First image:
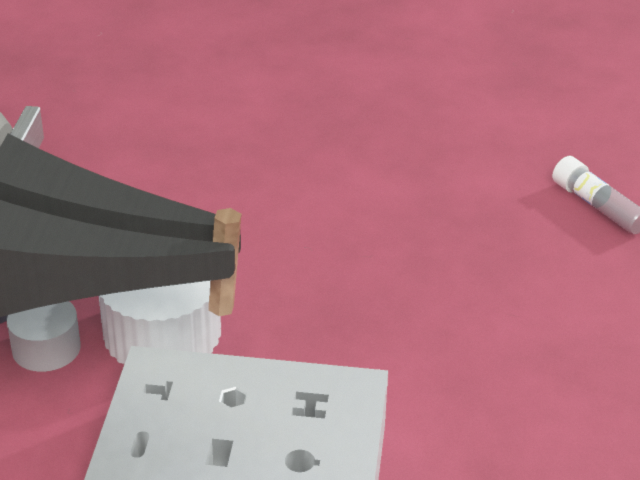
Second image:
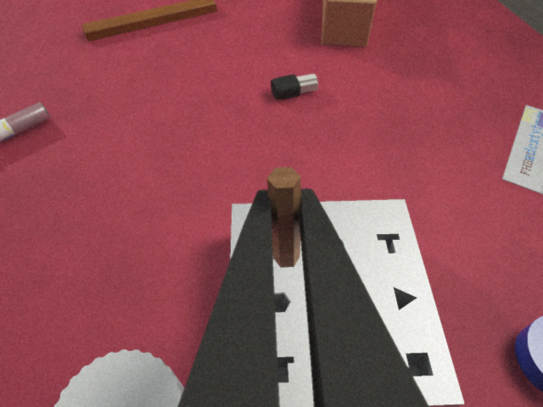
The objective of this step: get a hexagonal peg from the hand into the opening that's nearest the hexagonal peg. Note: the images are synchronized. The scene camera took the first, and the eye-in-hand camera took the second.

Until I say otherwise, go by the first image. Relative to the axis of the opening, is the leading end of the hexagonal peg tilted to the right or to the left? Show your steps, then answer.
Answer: Leading end at [221, 308]
30 mm back along its center line: [226, 239]
If it were straight, that would be at [218, 240]
The difference has a component of 8.2 px to the right
At about 2.98 px/mm, that's 8.2 / 2.98 = 2.8 mm
Its rear end leans asin(2.8 / 30) = 5° that way, so its leading end points to the left
Answer: left

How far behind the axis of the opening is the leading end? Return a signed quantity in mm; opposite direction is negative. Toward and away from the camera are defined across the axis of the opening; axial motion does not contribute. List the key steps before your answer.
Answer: The first image: leading end at [221, 308], opening at [233, 397]
The second image: leading end at [286, 257], opening at [279, 302]
Let g be the gap along the axis, d the offset away from the first image's camera, and s the offset to the right in the first image
s ≈ -3.1 mm
In the first image it looks 31.2 mm out along the axis: 0.71 g + 0.7 d = 31.2
In the second image it looks 2.1 mm across the axis (right is positive): -0.96 d - 0.28 s = 2.1
Solving: g = 45.2 mm, d = -1.3 mm
Answer: -1.3

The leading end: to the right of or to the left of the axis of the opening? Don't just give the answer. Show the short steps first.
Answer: Leading end at [221, 308], opening at [233, 397]
Gap along the axis ≈ 45.1 mm
Pushed straight in, it lands at [224, 400]
Its miss has a component of 8.4 px to the left
Scale that way ≈ 2.7 px/mm
Offset = 8.4 / 2.7 = 3.1 mm
Answer: left
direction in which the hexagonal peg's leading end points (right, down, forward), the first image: [-0.10, 0.81, 0.58]
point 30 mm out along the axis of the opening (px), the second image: [280, 270]
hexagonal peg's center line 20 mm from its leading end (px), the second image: [285, 221]
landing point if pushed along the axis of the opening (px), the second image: [283, 308]

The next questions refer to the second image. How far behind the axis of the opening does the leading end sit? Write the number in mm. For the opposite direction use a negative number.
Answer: -2.6

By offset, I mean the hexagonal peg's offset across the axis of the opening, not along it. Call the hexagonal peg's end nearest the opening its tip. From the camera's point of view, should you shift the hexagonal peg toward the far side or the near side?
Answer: The far side
